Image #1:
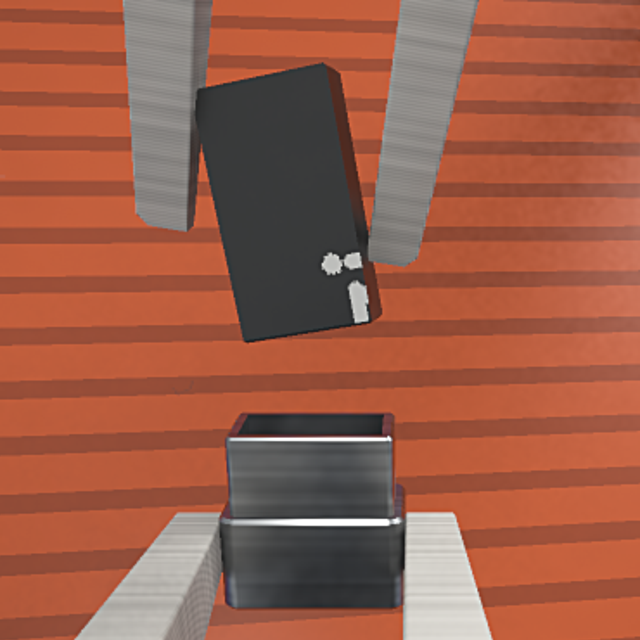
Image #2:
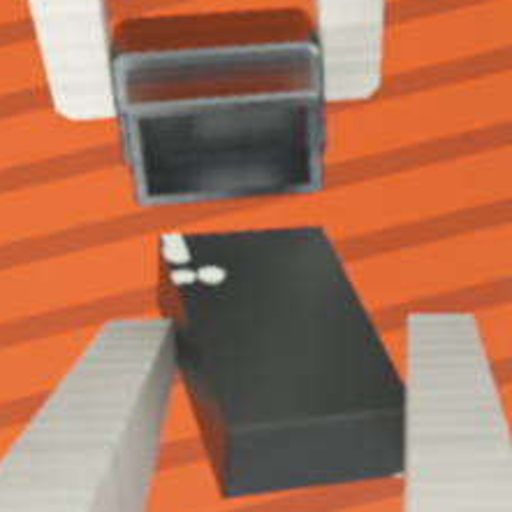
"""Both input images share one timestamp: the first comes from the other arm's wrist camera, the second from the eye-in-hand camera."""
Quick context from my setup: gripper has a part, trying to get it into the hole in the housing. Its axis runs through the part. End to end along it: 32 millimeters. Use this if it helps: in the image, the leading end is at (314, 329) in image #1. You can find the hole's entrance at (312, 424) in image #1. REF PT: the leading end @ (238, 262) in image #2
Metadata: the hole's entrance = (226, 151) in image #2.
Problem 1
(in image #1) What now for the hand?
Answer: Swing the part's rear end 9° to the right and 6° toward the viewer, pivoting on its leading end. Twist it 7° anticlockwise, as seen from its rear end. Move the part 0.7 mm to the left and 7.9 mm toward the viewer. Then push it straight in.
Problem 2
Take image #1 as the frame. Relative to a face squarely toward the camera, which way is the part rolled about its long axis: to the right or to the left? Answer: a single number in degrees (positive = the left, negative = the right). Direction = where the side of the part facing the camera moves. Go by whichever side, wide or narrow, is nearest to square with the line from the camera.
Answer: 14
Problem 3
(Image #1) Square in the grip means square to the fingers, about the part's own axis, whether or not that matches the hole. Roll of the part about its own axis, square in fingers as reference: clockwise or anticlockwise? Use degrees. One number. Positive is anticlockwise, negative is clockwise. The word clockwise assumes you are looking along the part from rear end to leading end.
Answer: -9
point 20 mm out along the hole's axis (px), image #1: (307, 272)
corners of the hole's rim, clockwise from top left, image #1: (248, 414), (383, 414), (381, 434), (236, 434)
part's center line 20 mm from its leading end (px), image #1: (285, 178)
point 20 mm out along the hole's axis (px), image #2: (236, 236)
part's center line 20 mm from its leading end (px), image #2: (285, 373)
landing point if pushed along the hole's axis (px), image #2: (233, 214)
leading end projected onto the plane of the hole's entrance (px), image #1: (317, 408)
